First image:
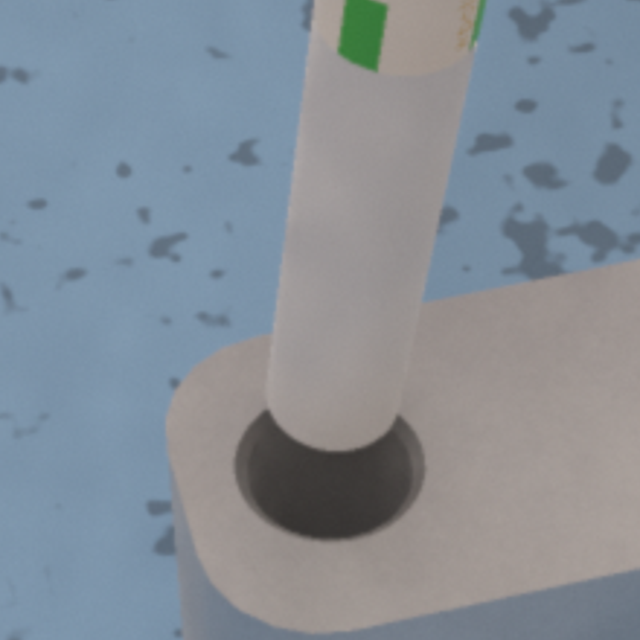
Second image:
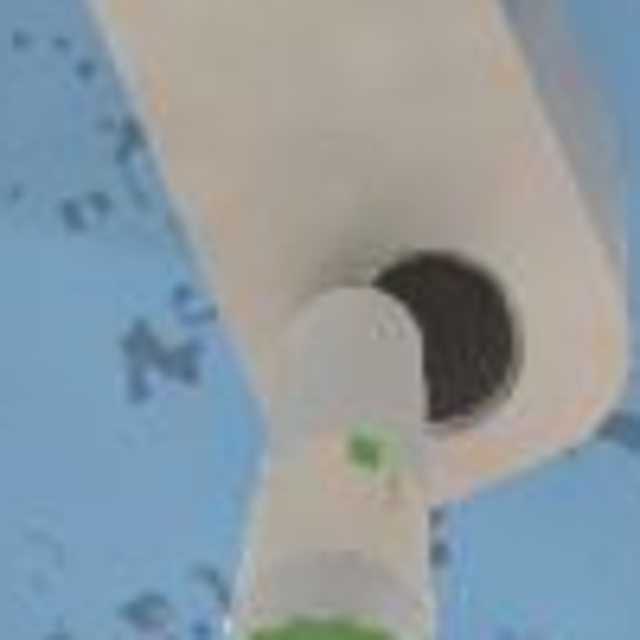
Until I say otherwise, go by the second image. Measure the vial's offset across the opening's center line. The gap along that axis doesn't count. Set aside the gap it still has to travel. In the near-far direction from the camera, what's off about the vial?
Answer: It's too far from the camera.

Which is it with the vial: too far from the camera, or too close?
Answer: Too far from the camera, 2 mm.

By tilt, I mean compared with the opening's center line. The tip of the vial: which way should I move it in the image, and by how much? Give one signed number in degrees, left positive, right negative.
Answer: -3°

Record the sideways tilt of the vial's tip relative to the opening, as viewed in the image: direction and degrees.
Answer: Left, 3°

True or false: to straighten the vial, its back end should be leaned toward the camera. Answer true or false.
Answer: false

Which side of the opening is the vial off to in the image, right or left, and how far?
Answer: Left, 7 mm

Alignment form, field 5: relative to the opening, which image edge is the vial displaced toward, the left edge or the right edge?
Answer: Left edge
